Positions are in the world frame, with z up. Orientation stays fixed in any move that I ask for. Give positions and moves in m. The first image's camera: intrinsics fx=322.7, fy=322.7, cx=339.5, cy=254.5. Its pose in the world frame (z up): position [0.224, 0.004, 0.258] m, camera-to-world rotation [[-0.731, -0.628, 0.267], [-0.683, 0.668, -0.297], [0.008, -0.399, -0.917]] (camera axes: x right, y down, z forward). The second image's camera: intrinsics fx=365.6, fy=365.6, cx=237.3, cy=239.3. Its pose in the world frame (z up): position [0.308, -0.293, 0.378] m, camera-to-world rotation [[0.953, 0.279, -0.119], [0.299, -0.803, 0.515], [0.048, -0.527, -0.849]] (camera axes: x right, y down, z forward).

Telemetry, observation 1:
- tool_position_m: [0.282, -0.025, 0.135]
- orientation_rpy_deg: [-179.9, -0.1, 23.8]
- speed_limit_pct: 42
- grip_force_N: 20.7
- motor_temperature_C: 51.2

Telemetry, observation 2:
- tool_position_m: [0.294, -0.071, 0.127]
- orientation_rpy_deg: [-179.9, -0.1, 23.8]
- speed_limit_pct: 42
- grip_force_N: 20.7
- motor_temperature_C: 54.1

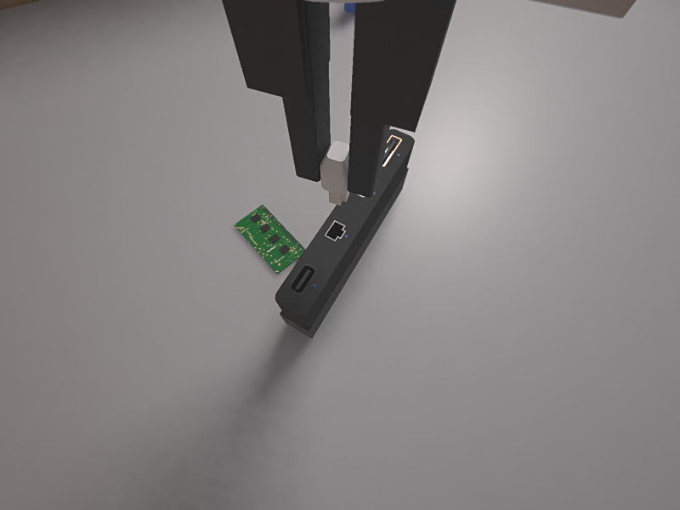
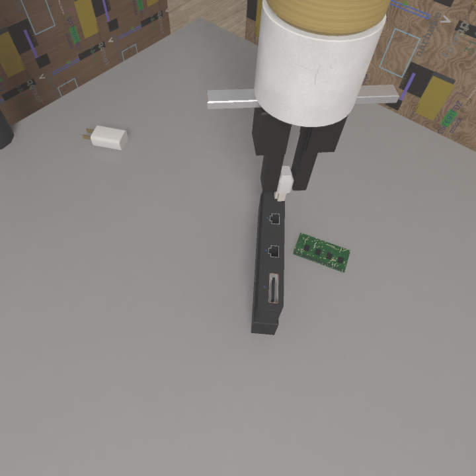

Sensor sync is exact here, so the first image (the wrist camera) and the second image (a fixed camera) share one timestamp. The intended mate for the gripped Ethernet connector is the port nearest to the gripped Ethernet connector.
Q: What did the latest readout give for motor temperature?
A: 54.1 C

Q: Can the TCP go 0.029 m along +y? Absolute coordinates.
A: [0.294, -0.042, 0.127]
